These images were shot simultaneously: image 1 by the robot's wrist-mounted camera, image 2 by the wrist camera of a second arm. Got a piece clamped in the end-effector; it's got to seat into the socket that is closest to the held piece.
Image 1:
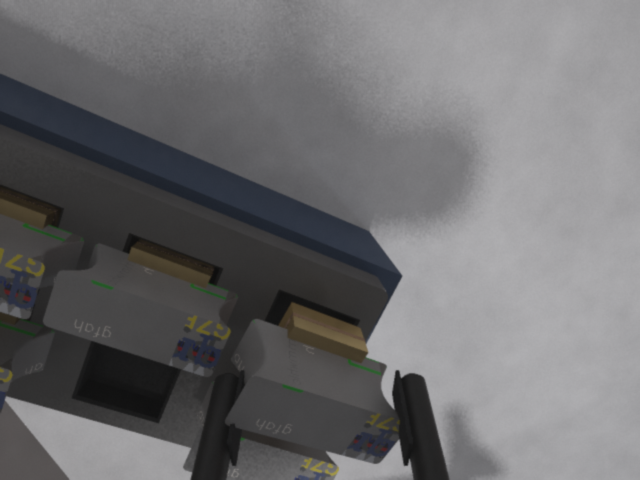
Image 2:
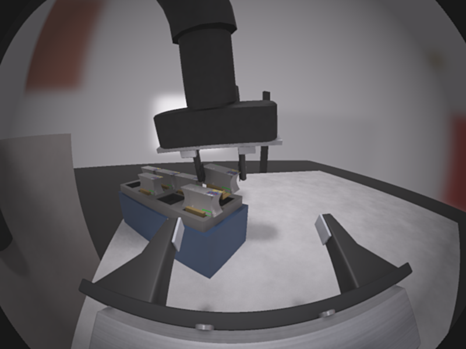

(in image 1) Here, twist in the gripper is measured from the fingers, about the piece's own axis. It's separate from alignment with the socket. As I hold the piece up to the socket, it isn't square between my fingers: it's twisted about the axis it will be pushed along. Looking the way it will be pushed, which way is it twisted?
Clockwise

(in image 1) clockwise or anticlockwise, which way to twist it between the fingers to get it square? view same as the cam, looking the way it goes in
anticlockwise

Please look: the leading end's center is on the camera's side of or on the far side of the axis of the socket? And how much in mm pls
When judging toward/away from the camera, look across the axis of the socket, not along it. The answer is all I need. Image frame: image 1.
Camera's side, 3.7 mm

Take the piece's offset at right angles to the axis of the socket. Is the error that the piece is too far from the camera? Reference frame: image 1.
No

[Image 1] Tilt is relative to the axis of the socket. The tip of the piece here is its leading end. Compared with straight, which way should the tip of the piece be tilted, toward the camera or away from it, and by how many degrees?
Away from the camera, 8°

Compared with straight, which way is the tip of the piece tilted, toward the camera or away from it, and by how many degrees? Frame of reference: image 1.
Toward the camera, 8°
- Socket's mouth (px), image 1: (302, 342)
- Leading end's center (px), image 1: (308, 342)
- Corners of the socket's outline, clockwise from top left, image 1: (280, 292), (356, 321), (322, 387), (248, 362)
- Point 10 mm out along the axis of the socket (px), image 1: (304, 358)
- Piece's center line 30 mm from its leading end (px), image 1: (319, 417)
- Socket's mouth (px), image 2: (218, 199)
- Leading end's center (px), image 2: (220, 193)
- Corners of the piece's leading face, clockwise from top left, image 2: (207, 194), (218, 187), (233, 192), (222, 200)
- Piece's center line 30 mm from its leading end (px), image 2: (220, 170)
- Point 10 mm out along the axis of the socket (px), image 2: (218, 191)
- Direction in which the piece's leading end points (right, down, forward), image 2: [-0.05, 0.93, 0.37]
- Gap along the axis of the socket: 6.9 mm
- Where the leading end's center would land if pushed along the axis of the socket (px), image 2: (220, 198)
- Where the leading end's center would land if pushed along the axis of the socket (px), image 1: (307, 331)
